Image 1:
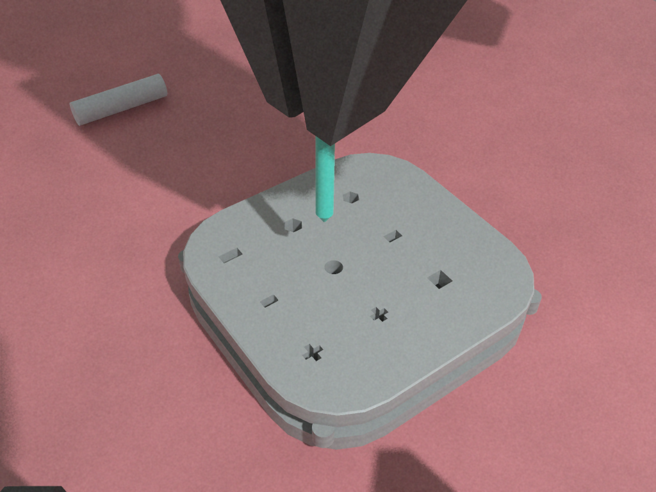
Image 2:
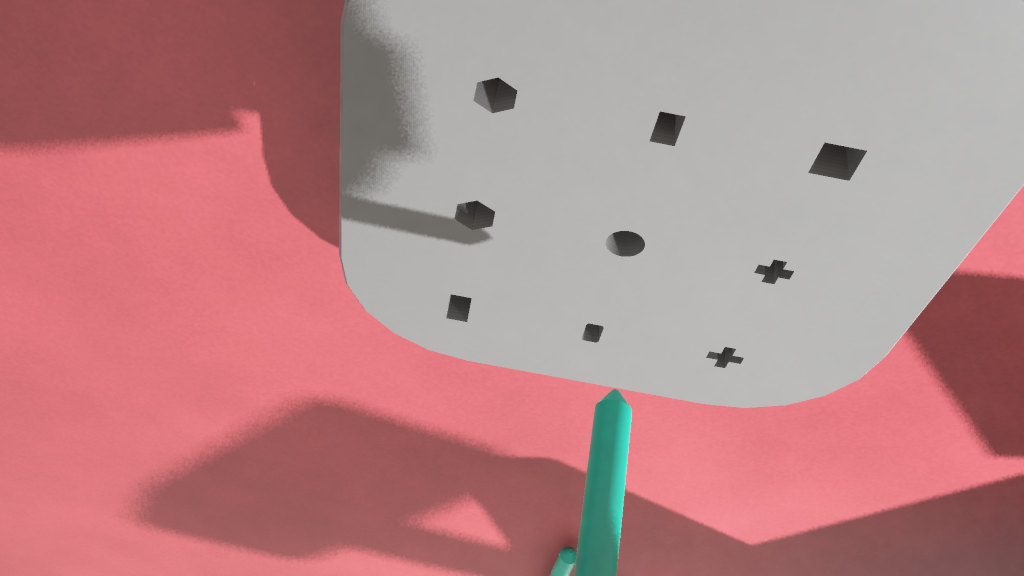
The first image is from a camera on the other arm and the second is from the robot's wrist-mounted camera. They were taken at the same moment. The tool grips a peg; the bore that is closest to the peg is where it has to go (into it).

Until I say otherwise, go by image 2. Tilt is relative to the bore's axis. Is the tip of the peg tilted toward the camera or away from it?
away
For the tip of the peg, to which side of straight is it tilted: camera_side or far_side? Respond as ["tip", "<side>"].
["tip", "far_side"]
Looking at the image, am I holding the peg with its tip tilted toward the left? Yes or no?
No
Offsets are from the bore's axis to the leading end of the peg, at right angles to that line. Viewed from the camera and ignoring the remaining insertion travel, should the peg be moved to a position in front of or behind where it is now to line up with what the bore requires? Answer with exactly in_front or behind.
in_front
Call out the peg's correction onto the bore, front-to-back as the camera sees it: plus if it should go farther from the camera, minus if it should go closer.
-3.6 mm
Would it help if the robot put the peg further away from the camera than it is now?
No
